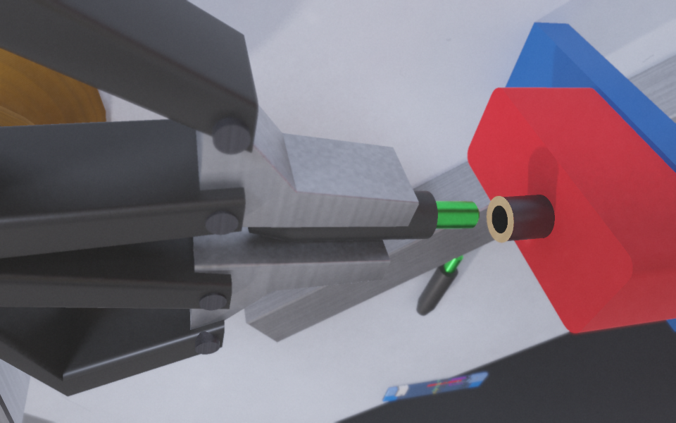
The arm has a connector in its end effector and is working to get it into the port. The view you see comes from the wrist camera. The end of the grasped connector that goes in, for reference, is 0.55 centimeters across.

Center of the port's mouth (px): [499, 219]
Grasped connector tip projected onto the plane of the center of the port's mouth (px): [509, 212]
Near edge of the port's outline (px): [507, 218]
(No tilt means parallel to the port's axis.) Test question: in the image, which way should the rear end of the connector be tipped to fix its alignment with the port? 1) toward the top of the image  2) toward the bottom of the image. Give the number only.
2
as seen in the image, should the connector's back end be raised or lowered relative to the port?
it should be lowered.
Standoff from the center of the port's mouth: 8 mm
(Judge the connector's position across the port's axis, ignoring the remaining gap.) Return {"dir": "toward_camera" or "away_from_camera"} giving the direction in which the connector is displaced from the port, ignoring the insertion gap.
{"dir": "toward_camera"}
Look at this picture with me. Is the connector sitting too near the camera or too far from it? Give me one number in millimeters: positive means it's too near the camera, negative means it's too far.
+4 mm
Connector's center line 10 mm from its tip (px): [430, 214]
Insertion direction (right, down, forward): [0.96, -0.06, 0.26]
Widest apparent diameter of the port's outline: 28 px
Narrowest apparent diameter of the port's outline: 16 px
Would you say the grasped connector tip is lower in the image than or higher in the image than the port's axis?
Higher
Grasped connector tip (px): [474, 214]
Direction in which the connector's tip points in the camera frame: [0.95, 0.00, 0.33]
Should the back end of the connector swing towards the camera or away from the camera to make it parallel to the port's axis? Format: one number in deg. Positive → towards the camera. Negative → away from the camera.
-4
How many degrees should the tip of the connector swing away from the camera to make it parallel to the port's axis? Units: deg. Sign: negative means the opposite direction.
-4
